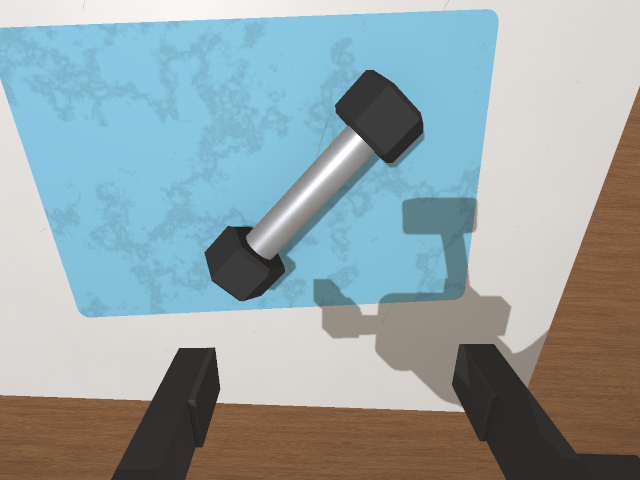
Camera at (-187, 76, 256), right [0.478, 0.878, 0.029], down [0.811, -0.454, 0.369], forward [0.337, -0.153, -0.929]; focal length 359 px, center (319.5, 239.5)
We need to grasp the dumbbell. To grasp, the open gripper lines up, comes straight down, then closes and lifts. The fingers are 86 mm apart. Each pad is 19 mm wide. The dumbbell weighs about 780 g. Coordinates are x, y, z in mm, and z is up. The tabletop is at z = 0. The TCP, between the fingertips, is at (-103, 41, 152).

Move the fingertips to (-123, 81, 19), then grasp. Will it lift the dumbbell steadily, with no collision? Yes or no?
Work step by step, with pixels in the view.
Open fingertips: (297, 184) and (425, 184)
Their height above the table: 19 mm
Way in: a finger hits the dumbbell at (296, 202).
Answer: No

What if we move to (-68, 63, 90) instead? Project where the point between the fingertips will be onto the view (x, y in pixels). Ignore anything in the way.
(395, 315)

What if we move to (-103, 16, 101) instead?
(287, 315)

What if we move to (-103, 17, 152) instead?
(281, 391)

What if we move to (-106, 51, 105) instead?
(345, 285)
